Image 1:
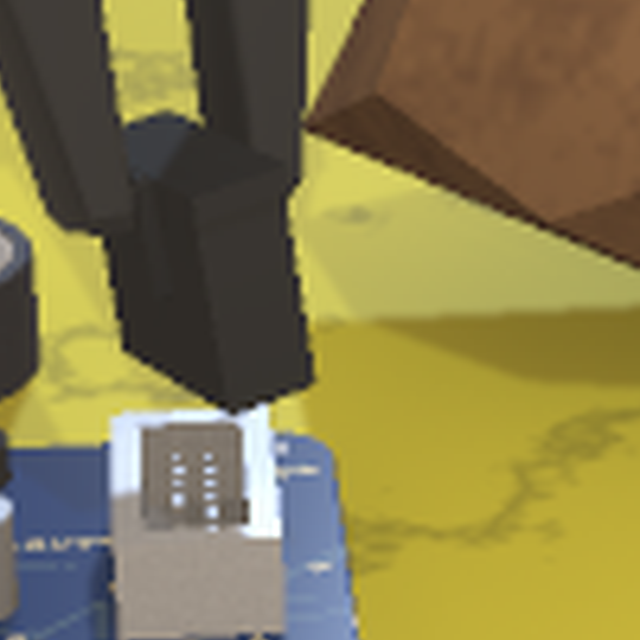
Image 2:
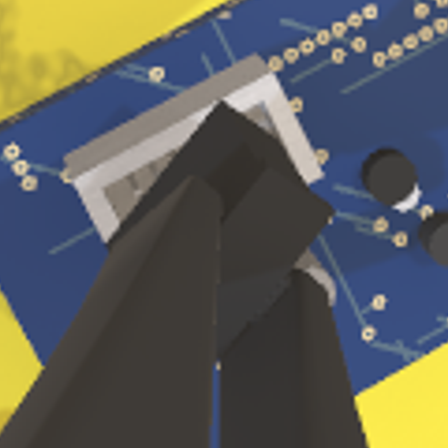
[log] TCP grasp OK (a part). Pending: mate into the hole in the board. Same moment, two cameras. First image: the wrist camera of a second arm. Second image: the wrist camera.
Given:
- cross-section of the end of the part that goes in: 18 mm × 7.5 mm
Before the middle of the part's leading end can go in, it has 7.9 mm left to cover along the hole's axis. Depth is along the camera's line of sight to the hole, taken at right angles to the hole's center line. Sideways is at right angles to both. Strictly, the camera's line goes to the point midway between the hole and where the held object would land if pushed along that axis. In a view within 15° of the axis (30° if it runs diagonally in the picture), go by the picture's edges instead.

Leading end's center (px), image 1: [218, 371]
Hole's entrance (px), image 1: [193, 473]
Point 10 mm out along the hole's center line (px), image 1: [186, 355]
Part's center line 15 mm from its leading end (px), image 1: [185, 188]
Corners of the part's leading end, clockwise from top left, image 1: [123, 355], [206, 325], [317, 387], [230, 419]
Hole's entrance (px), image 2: [200, 177]
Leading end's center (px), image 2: [191, 189]
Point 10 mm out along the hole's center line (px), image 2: [220, 209]
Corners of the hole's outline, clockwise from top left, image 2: [101, 188], [263, 100], [296, 167], [136, 255]
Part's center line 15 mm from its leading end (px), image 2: [225, 261]
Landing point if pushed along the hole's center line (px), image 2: [177, 165]
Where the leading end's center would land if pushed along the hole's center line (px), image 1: [222, 463]
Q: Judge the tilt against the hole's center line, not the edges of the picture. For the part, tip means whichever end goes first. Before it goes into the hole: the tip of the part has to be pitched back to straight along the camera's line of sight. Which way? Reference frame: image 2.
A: Away from the lens
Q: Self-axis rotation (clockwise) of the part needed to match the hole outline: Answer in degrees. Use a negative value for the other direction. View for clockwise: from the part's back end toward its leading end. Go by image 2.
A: +26
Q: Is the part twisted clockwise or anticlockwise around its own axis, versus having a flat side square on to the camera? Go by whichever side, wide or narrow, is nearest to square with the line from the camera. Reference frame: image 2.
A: Anticlockwise
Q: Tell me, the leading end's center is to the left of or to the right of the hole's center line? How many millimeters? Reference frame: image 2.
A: Left, 1.3 mm
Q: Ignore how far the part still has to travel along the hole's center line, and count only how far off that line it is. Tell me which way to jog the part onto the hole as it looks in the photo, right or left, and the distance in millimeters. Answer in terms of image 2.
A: Right, 1.3 millimeters
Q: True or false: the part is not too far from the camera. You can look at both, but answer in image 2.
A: True
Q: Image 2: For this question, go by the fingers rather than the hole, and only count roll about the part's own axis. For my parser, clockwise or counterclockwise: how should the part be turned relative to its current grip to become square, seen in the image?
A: clockwise
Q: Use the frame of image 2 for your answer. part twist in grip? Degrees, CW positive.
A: -6°
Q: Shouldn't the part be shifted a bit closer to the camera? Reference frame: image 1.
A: Yes
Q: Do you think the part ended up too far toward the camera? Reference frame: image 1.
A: No
